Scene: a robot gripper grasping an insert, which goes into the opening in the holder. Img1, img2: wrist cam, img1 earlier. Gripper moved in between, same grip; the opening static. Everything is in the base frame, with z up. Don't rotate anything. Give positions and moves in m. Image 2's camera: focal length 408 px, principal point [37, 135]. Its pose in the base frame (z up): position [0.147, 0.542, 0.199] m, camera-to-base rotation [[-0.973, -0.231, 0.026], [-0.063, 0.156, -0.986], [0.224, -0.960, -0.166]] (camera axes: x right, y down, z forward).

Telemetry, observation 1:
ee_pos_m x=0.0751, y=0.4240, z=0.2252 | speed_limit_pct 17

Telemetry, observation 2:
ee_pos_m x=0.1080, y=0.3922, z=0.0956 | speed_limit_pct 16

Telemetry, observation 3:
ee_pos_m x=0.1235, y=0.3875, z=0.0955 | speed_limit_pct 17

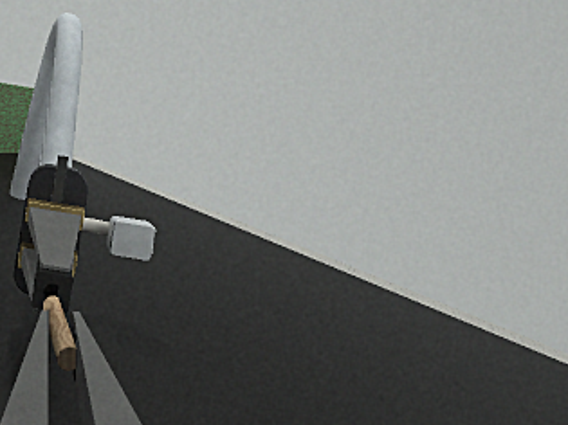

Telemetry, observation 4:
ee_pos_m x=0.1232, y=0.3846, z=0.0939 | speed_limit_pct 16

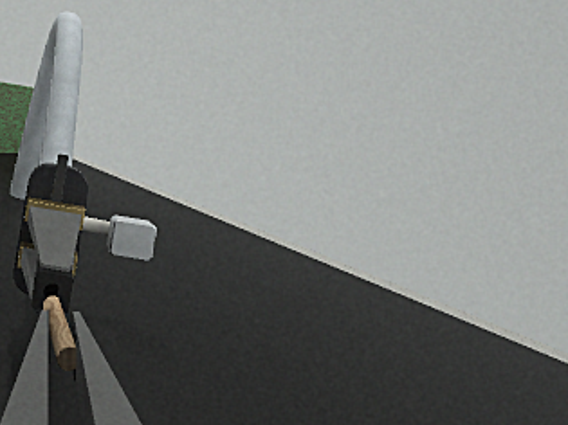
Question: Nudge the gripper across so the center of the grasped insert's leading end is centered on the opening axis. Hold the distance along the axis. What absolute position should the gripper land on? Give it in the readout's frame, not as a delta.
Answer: x=0.1220, y=0.3853, z=0.0899
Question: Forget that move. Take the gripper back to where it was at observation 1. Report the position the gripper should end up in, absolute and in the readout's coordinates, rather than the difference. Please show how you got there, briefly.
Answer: Now at x=0.1232, y=0.3846, z=0.0939
Move by x=-0.0481, y=0.0394, z=0.1313
x: 0.1232 - 0.0481 = 0.0751
y: 0.3846 + 0.0394 = 0.4240
z: 0.0939 + 0.1313 = 0.2252
Final answer: x=0.0751, y=0.4240, z=0.2252
